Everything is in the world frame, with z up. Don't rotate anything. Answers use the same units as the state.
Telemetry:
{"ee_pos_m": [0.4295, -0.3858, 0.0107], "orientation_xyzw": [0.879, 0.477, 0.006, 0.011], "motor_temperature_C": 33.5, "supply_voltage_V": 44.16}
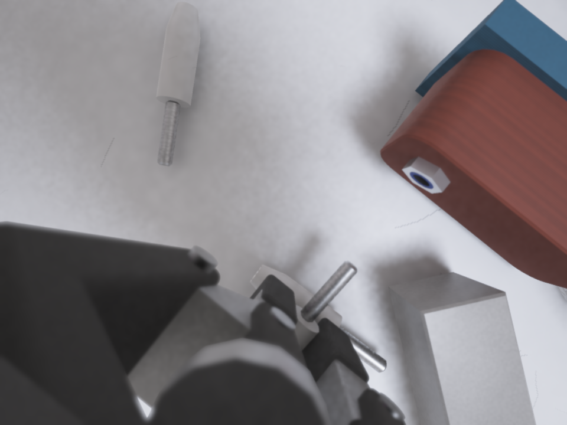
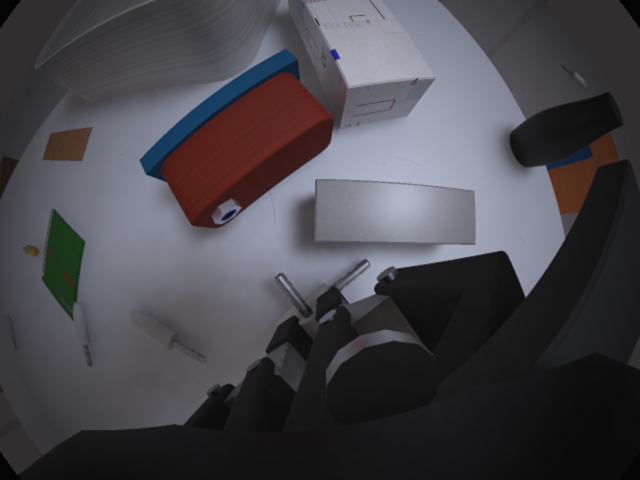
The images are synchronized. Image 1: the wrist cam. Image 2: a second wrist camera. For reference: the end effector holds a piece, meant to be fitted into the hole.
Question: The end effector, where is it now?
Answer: [0.4295, -0.3858, 0.0107]
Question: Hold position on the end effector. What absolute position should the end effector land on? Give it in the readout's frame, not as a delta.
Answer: [0.4295, -0.3858, 0.0107]
